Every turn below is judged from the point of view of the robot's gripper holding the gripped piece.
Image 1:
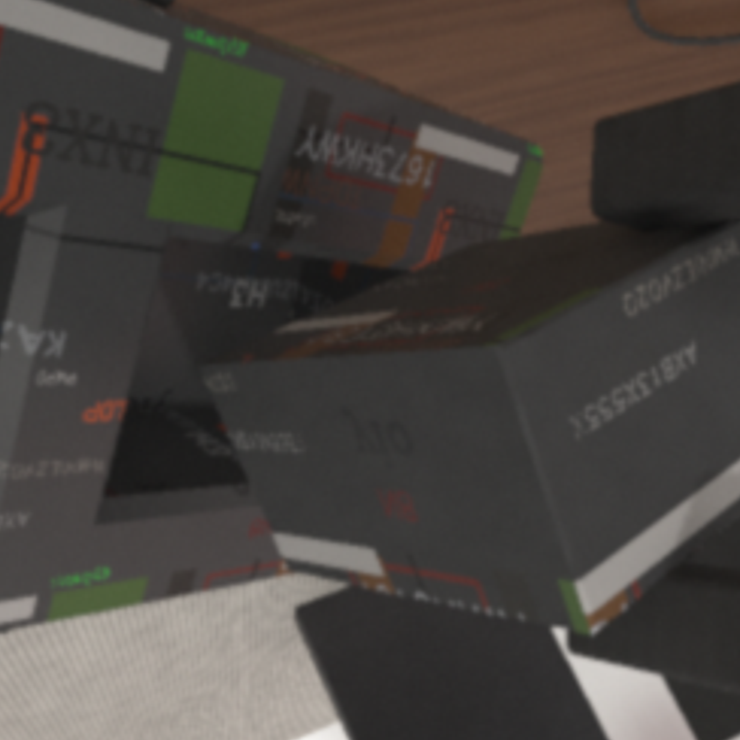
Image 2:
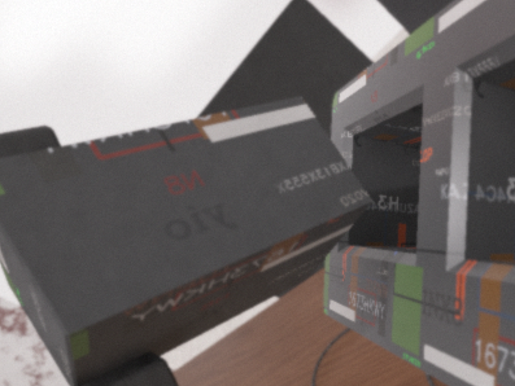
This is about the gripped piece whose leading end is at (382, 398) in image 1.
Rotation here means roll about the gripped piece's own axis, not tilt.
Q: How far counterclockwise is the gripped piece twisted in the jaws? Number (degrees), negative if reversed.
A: 27.9

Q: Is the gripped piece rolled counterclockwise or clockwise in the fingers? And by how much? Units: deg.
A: counterclockwise, 27.9°
